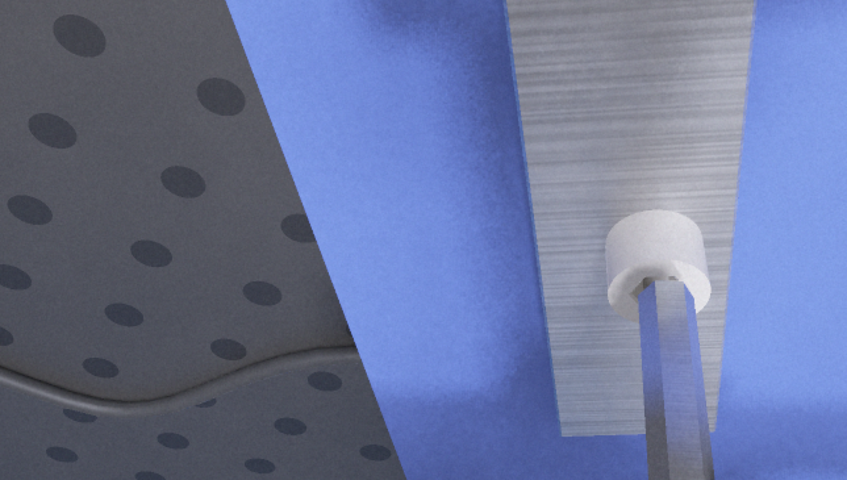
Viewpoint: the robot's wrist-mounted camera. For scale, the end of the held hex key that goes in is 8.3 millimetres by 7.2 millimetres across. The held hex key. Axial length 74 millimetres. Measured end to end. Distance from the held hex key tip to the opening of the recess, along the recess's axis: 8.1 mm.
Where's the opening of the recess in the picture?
[659, 293]
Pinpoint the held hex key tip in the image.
[665, 293]
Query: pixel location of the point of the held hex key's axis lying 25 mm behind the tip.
[679, 448]
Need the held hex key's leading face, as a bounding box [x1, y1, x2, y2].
[642, 280, 688, 307]
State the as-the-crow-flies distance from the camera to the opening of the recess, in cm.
14.4 cm
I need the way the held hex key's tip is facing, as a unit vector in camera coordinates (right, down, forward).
[0.04, -0.70, 0.72]
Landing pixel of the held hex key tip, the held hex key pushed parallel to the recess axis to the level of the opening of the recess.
[661, 253]
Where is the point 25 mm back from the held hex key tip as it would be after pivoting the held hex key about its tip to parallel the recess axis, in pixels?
[683, 446]
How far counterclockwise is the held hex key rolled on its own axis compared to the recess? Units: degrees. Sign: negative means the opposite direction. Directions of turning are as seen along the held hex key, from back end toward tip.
-6.5
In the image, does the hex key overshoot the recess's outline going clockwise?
Yes.
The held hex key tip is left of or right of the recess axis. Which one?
Right
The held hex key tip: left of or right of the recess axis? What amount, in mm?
Right, 1.0 mm
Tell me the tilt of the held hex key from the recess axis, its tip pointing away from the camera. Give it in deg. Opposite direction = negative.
-0.9
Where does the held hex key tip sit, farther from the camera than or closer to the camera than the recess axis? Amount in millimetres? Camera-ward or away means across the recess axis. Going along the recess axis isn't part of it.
Closer, 9.6 mm
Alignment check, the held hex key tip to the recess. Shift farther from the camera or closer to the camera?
Farther
